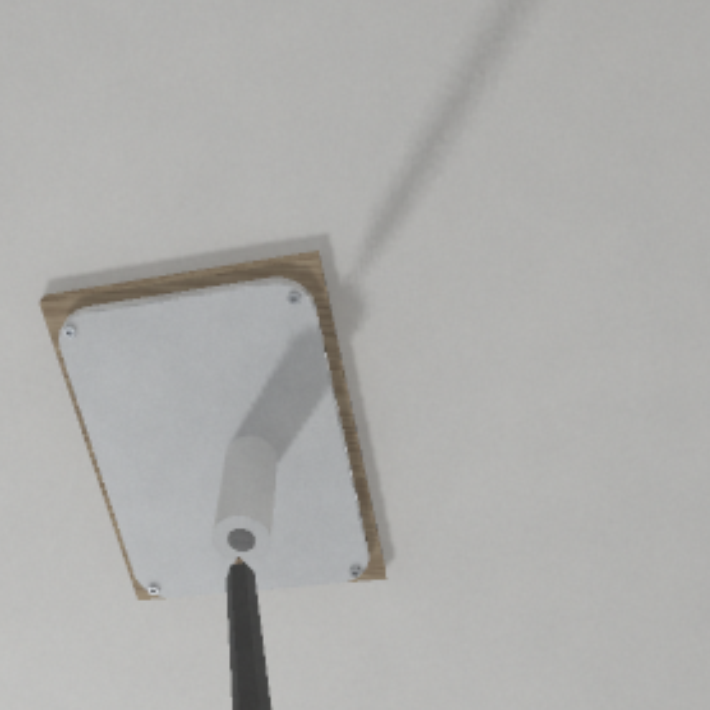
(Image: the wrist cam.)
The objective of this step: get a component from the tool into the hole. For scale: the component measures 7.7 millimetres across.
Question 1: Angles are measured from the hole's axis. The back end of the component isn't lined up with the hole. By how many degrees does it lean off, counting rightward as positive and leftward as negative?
+5°

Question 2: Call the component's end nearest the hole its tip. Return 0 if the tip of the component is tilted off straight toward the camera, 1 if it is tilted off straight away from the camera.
1

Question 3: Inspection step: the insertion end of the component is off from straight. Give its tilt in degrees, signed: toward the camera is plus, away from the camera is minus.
-21°
